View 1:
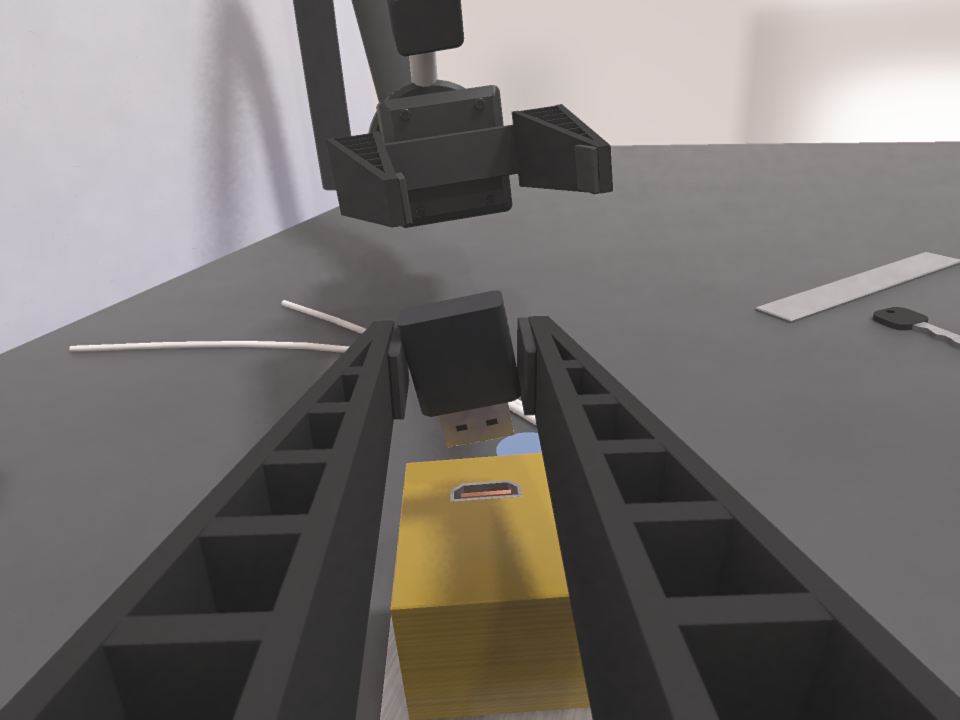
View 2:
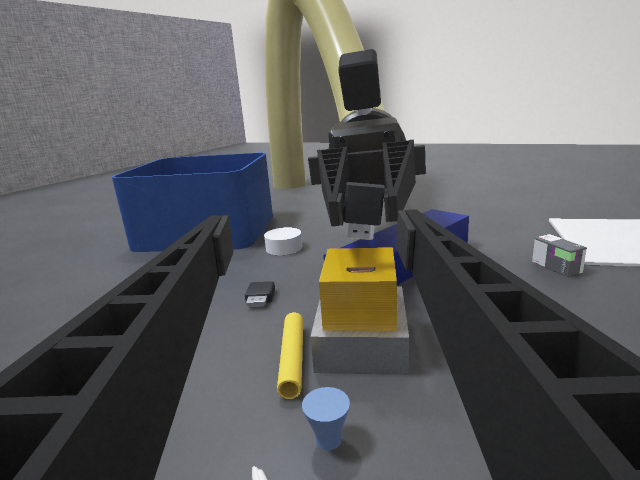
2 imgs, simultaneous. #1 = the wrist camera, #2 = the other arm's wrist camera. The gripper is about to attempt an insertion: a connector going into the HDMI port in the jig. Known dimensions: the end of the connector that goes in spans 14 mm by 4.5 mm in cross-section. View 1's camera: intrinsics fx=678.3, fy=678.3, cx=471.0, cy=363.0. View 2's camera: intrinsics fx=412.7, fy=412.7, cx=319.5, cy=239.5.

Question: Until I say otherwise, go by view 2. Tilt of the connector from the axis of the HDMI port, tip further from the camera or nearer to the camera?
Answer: nearer

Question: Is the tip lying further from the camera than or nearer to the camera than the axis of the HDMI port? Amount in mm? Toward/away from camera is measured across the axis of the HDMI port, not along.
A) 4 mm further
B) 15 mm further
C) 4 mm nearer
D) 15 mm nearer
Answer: A

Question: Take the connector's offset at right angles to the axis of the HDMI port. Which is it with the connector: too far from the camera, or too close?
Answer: Too far from the camera, 4 mm.

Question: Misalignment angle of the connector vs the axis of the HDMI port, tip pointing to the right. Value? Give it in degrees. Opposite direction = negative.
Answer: -7.4

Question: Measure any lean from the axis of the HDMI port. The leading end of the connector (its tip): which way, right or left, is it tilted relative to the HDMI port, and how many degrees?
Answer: Left, 7.4°

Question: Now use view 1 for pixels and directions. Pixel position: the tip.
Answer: (480, 435)

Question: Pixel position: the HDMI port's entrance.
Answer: (485, 490)

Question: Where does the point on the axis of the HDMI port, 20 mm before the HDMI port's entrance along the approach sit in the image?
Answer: (479, 413)

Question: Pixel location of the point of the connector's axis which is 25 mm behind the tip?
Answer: (454, 328)

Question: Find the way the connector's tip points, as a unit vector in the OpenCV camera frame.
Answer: [0.20, 0.86, 0.46]

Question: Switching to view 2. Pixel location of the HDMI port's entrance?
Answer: (360, 269)

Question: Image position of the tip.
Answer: (360, 238)

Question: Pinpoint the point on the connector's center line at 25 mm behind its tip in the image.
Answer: (364, 193)

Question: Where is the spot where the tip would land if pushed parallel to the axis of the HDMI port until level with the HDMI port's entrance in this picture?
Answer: (361, 266)

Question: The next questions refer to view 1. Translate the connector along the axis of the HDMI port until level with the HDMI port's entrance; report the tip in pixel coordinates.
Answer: (485, 502)

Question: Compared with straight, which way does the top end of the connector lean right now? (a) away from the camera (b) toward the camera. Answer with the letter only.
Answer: b

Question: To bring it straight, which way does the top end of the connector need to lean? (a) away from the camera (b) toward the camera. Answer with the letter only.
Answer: a

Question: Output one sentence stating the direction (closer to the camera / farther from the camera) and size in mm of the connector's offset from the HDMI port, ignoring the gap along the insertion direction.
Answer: The connector is 4 mm closer to the camera.
